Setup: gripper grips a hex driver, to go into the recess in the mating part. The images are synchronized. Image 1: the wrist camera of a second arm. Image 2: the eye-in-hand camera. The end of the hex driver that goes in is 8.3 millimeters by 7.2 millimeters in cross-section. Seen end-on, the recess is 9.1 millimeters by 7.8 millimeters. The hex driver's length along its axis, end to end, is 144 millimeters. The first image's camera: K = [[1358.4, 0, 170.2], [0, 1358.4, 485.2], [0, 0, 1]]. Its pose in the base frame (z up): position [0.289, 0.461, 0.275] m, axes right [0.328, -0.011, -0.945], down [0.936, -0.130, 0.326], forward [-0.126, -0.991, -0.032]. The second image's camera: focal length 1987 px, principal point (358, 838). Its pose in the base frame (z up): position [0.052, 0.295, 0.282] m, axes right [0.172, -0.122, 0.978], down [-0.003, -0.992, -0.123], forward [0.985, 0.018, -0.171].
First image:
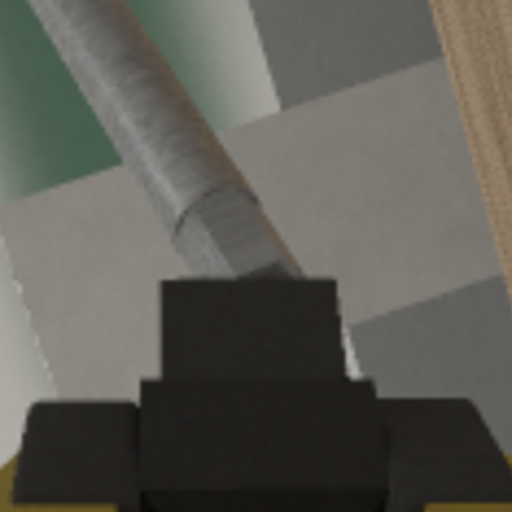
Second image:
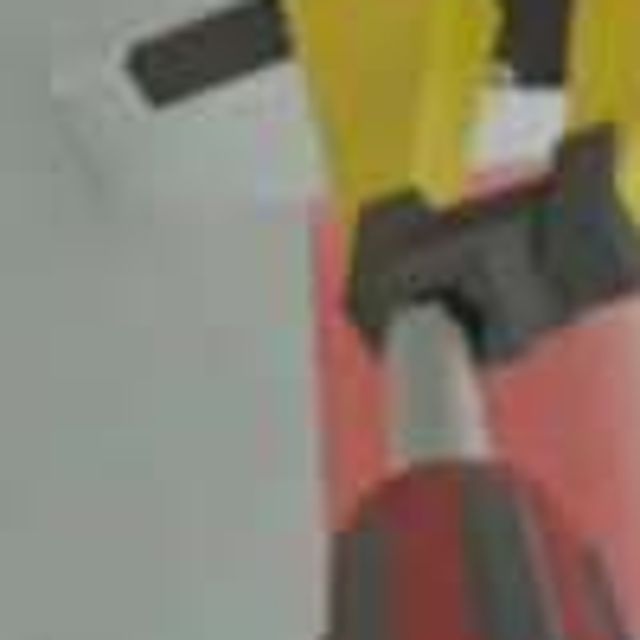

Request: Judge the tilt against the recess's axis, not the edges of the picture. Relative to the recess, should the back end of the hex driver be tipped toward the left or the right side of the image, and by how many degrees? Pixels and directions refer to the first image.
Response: Toward the right side, 21 degrees
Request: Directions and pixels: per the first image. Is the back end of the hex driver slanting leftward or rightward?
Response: It slants leftward.
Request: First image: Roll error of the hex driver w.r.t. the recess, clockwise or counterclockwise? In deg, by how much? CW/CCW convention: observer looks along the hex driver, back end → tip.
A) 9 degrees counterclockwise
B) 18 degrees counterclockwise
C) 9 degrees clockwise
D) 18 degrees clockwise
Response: C
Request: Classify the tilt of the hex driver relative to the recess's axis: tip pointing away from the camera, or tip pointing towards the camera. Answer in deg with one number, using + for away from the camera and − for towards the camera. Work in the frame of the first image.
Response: 4
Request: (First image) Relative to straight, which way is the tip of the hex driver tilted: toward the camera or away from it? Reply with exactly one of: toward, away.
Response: away
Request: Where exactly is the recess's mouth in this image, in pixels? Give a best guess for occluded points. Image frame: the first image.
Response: (243, 331)
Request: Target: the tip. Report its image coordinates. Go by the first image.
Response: (265, 301)
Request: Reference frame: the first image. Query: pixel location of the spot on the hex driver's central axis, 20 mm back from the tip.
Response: (173, 155)
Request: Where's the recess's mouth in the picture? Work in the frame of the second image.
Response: (448, 324)
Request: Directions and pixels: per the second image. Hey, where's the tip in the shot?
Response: (422, 340)
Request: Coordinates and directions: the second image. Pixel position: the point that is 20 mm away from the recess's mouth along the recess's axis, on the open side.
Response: (389, 395)
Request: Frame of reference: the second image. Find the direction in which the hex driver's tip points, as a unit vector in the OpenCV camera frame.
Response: [0.00, -0.43, 0.90]
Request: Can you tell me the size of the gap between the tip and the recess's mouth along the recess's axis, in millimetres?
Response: 3
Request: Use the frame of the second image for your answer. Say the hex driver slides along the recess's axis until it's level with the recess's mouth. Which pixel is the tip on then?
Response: (432, 328)
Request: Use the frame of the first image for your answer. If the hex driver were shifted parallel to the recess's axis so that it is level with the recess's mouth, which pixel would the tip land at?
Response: (268, 330)
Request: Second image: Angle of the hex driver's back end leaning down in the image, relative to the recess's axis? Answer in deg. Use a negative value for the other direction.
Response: -10
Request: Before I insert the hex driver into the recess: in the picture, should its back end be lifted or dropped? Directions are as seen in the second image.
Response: Dropped
